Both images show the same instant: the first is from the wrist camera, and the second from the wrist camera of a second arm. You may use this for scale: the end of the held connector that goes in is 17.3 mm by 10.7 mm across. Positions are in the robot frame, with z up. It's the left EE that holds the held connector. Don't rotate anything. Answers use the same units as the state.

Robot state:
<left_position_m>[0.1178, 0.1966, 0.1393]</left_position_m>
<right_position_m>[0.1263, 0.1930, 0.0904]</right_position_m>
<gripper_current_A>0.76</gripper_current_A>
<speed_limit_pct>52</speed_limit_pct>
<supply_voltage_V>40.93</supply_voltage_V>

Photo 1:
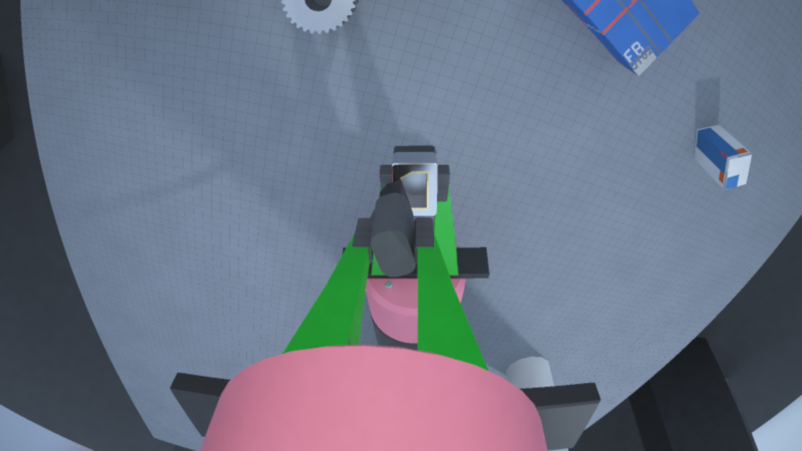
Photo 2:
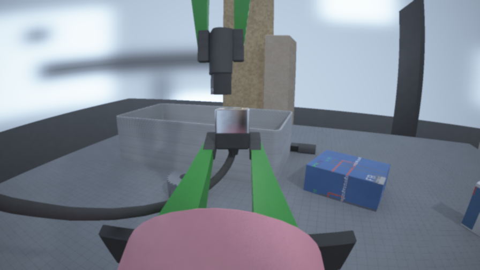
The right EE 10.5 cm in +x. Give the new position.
[0.2313, 0.1930, 0.0904]
